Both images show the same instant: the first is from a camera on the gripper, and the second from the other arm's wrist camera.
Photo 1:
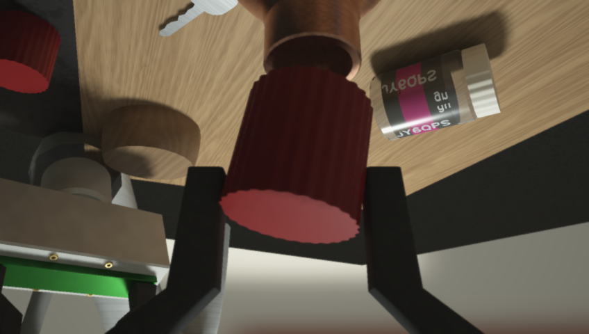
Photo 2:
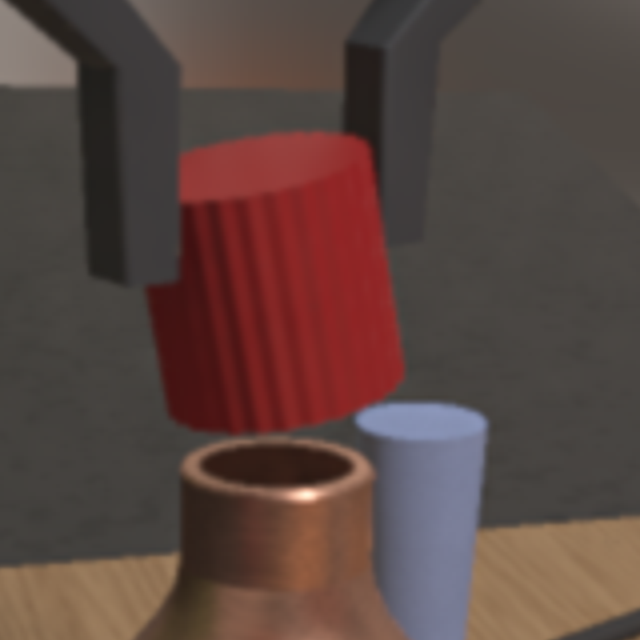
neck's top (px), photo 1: (312, 66)
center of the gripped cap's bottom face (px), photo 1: (310, 107)
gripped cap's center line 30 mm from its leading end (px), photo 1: (288, 217)
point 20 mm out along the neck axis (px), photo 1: (313, 135)
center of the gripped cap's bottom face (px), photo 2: (285, 389)
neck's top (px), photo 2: (277, 465)
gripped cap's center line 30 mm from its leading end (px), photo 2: (247, 171)
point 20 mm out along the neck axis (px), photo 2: (280, 318)
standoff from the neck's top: 1.09 cm
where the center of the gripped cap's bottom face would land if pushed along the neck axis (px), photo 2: (283, 469)
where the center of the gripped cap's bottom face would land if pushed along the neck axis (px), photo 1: (310, 71)

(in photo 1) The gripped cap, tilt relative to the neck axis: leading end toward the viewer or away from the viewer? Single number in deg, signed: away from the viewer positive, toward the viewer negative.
+4

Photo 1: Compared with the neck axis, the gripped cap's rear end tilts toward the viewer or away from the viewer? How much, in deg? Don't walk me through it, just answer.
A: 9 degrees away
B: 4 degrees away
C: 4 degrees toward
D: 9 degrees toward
C

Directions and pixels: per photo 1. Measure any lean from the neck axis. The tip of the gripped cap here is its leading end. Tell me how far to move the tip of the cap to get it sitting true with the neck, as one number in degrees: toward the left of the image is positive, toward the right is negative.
10°

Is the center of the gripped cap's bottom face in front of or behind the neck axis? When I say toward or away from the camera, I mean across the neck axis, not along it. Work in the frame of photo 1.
behind

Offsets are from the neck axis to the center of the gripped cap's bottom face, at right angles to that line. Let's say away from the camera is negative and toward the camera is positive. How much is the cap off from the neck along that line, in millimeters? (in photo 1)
-2.0 mm
